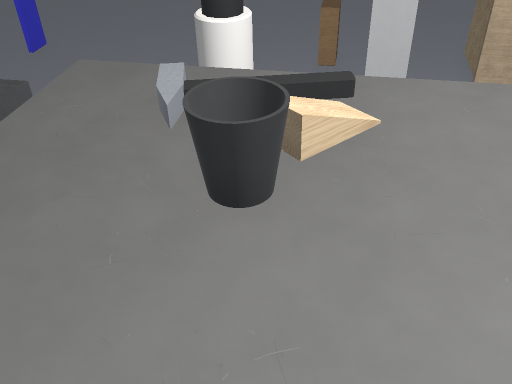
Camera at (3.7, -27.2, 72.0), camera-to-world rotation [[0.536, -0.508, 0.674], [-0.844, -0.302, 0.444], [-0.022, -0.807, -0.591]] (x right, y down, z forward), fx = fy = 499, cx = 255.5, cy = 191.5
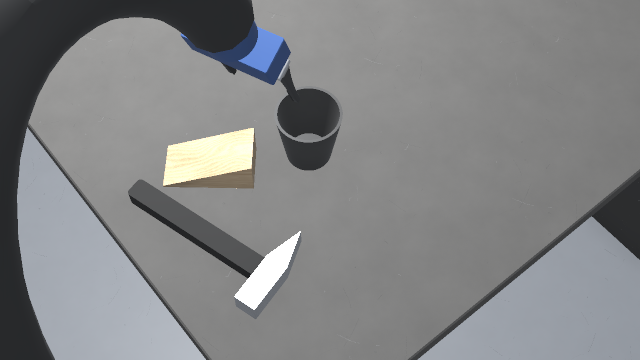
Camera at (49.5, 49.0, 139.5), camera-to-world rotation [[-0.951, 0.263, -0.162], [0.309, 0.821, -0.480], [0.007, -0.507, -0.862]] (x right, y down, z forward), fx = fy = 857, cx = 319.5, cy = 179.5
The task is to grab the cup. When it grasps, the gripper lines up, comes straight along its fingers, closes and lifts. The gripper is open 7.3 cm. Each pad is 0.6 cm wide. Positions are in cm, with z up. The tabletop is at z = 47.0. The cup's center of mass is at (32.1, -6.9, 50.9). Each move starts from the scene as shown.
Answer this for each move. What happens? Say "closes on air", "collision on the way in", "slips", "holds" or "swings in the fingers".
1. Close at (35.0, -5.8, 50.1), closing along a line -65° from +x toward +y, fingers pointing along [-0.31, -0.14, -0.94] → slips
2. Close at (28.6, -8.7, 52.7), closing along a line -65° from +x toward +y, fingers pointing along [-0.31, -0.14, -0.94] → slips
